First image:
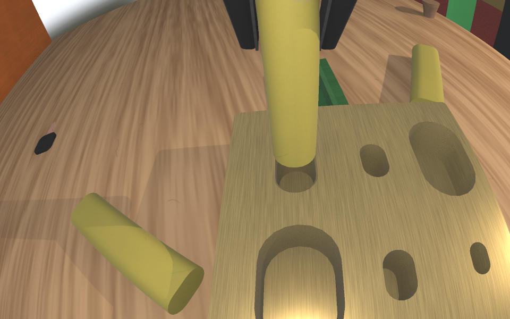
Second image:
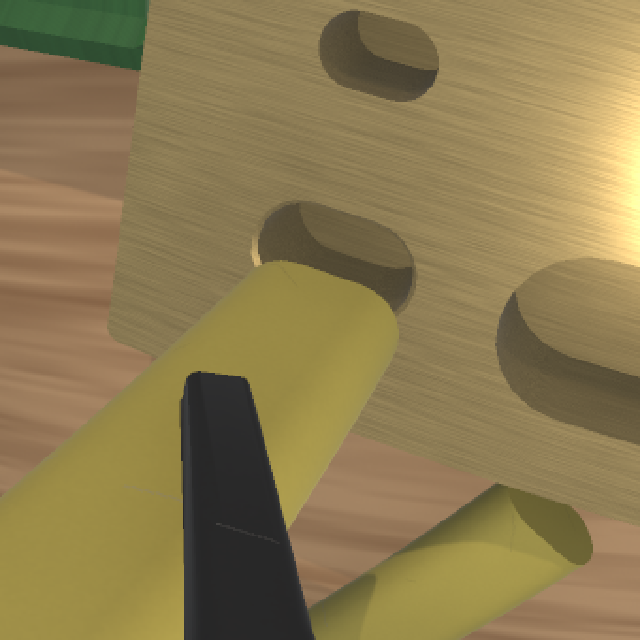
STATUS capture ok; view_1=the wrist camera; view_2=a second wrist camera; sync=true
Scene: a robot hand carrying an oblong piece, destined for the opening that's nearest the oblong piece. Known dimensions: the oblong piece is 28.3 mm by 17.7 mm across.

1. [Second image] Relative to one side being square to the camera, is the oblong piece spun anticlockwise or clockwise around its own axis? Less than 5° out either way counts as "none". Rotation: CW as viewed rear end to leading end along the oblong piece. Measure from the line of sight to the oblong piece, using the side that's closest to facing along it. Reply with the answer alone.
Anticlockwise

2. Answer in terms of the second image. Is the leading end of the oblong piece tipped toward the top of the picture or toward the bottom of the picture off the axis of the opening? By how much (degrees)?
Down, 2°

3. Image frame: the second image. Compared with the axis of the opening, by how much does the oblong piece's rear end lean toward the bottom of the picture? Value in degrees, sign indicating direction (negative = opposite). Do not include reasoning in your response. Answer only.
-2

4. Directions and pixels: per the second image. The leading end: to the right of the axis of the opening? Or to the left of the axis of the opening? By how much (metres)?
Right, 0.004 m
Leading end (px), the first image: (293, 141)
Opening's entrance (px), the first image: (295, 165)
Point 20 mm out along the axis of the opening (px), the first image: (292, 136)
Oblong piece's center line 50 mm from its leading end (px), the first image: (288, 29)
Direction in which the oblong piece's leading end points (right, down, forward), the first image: [0.12, 0.65, 0.75]
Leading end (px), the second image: (316, 320)
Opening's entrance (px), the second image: (332, 264)
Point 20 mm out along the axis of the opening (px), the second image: (295, 310)
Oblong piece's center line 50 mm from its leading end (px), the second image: (182, 482)
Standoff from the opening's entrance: 0.021 m
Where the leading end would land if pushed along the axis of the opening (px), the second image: (353, 269)
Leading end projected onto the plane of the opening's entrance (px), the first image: (295, 171)
